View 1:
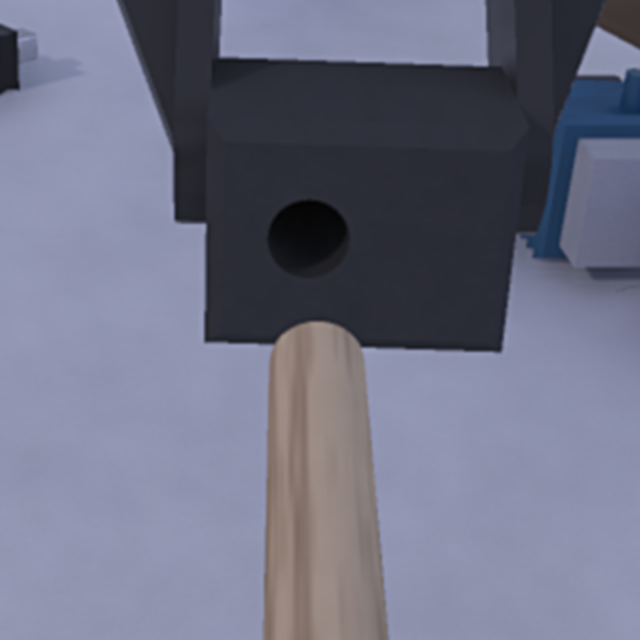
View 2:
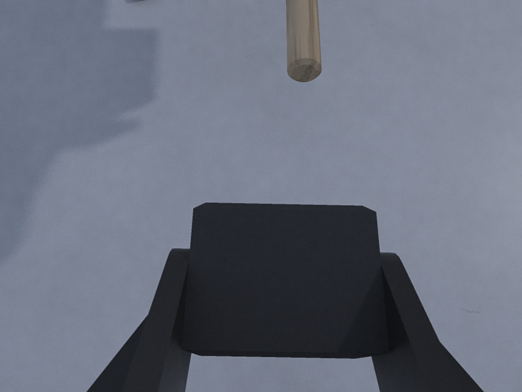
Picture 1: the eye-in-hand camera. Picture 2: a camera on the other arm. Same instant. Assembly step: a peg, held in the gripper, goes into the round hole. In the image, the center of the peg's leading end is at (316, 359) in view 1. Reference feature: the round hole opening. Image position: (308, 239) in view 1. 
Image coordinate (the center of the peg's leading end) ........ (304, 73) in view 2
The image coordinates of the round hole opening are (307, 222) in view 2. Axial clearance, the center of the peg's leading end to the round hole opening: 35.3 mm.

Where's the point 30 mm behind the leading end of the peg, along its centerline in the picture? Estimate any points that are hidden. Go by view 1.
(323, 562)

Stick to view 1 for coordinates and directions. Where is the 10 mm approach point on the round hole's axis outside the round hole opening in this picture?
(309, 275)

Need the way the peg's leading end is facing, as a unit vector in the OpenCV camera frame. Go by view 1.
[0.02, -0.57, 0.82]

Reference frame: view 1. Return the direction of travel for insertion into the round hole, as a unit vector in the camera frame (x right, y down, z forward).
[0.02, -0.53, 0.85]

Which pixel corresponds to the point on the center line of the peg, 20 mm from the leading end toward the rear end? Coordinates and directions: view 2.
(302, 11)

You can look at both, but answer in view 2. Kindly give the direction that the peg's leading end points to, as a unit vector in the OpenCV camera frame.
[-0.01, 0.90, -0.43]

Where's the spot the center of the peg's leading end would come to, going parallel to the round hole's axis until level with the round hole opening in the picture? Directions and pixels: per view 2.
(308, 218)

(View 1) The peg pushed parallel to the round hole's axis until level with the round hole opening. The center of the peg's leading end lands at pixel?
(311, 216)

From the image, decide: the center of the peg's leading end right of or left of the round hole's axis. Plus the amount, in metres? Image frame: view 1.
Right, 0.0004 m

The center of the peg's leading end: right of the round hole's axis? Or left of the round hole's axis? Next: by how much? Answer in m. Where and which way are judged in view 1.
Right, 0.0004 m

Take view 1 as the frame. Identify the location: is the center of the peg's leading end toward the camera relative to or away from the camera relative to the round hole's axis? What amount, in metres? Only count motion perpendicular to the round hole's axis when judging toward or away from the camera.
Toward, 0.0025 m

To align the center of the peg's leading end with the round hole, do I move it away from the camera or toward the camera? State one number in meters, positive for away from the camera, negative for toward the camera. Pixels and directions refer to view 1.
0.0025

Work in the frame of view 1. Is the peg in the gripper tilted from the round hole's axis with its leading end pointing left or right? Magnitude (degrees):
0°

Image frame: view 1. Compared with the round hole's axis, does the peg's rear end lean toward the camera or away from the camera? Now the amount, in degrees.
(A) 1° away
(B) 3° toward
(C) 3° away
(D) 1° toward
C

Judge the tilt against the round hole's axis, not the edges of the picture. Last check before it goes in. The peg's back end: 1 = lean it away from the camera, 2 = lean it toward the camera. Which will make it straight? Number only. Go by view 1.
2

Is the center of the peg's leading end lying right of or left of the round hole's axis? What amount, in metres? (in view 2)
Right, 0.0002 m
